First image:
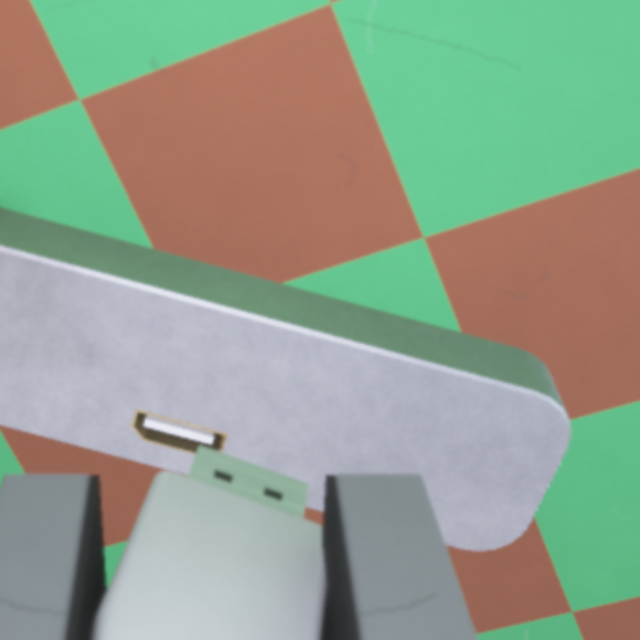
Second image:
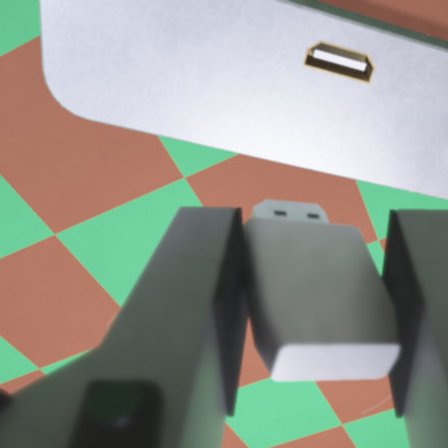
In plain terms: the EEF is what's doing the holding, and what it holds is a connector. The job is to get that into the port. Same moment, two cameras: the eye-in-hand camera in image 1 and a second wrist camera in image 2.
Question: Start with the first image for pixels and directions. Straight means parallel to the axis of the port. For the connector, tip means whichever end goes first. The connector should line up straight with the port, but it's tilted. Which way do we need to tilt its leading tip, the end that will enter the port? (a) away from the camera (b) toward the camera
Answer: b
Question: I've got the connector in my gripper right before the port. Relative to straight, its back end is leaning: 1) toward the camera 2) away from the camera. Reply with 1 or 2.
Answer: 1
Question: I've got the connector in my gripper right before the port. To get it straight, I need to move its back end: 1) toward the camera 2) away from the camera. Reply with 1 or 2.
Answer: 2
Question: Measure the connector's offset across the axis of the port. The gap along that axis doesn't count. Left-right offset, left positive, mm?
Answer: -10 mm
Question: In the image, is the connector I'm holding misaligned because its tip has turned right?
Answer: Yes
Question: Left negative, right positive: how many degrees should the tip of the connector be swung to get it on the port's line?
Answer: -8°
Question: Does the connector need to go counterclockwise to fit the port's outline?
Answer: No
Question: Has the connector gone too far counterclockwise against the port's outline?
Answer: Yes
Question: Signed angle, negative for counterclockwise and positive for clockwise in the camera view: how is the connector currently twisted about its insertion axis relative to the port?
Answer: -2°
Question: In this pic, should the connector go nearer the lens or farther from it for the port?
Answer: Farther
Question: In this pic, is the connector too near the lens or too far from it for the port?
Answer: Too near
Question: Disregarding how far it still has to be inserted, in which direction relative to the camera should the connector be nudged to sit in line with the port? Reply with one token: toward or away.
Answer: away
